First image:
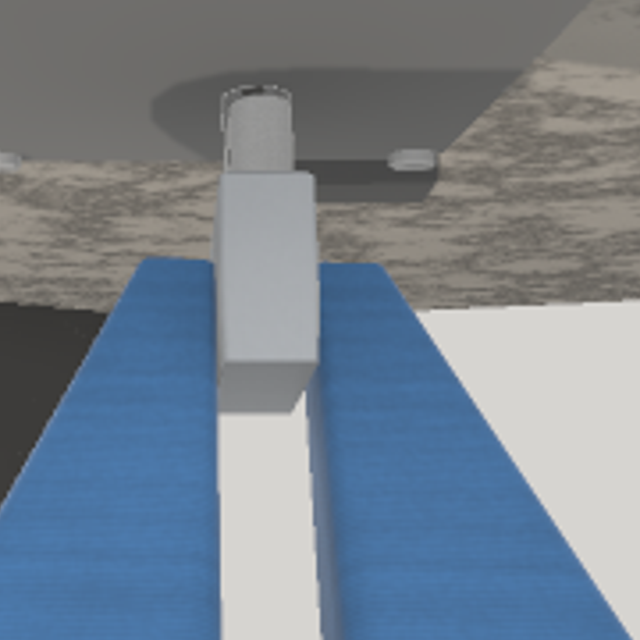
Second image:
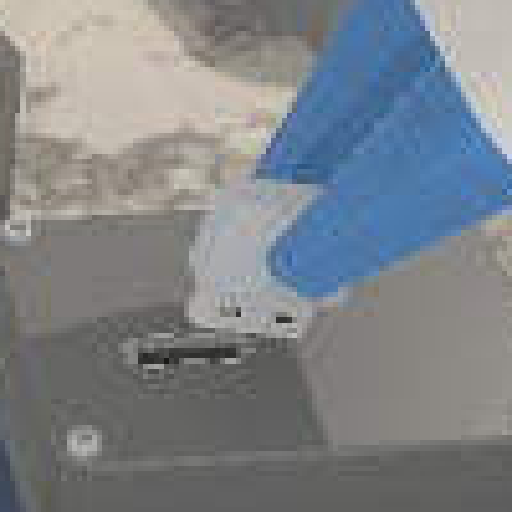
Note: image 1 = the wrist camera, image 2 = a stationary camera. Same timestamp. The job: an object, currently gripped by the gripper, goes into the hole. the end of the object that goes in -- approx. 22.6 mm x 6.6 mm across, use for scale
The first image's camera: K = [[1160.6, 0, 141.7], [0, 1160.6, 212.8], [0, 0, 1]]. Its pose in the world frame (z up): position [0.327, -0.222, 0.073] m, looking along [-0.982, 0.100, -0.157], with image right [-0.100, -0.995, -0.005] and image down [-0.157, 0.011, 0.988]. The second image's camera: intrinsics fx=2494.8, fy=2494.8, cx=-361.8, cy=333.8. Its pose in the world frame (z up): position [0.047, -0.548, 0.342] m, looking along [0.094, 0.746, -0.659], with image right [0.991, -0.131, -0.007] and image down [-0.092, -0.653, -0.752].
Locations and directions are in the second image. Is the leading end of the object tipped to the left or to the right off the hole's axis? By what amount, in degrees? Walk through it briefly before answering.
Leading end at x=244, y=322
20 mm back along its center line: x=284, y=237
If it were straight, that would be at x=261, y=237
The difference has a component of 22.5 px to the right
At about 5.82 px/mm, that's 22.5 / 5.82 = 3.9 mm
Its rear end leans asin(3.9 / 20) = 11° that way, so its leading end points to the left
Final answer: 11 degrees left

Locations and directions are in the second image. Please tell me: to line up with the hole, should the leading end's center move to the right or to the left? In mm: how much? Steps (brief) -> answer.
Leading end at x=244, y=322, hole at x=189, y=348
Gap along the axis ≈ 5.3 mm
Pushed straight in, it lands at x=240, y=344
Its miss has a component of 48.7 px to the right
Scale that way ≈ 5.6 px/mm
Offset = 48.7 / 5.6 = 8.7 mm
Final answer: 8.7 mm left

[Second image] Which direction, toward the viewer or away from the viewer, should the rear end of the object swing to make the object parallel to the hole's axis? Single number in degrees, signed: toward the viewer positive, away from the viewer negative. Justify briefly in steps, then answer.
Leading end at x=244, y=322
20 mm back along its center line: x=284, y=237
If it were straight, that would be at x=261, y=237
The difference has a component of 4.9 px away from the viewer
At about 3.47 px/mm, that's 4.9 / 3.47 = 1.4 mm
Its rear end leans asin(1.4 / 20) = 4° that way, so its leading end points toward the viewer
Final answer: 4

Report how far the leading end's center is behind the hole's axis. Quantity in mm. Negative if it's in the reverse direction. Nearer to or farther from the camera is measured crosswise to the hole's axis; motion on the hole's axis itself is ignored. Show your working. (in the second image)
The second image: leading end at x=244, y=322, hole at x=189, y=348
The first image: leading end at x=254, y=138, hole at x=253, y=112
Let g be the gap along the axis, d the offset away from the second image's camera, and s the offset to the right in the second image
s ≈ 8.7 mm
In the second image it looks 6.4 mm out along the axis: 0.76 g + 0.65 d - 0.01 s = 6.4
In the first image it looks 2.9 mm out along the axis: 0.97 g - 0.1 d - 0.22 s = 2.9
Solving: g = 5.3 mm, d = 3.7 mm
Final answer: 3.7
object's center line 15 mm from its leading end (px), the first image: x=258, y=264
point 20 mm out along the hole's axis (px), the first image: x=255, y=276
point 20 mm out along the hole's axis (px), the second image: x=205, y=264
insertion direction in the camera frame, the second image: [0.01, 0.75, 0.66]
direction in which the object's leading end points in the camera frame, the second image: [-0.20, 0.74, 0.64]
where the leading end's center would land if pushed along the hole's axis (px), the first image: x=254, y=92

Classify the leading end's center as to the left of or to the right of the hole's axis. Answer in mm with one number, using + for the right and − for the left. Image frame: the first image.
0.1
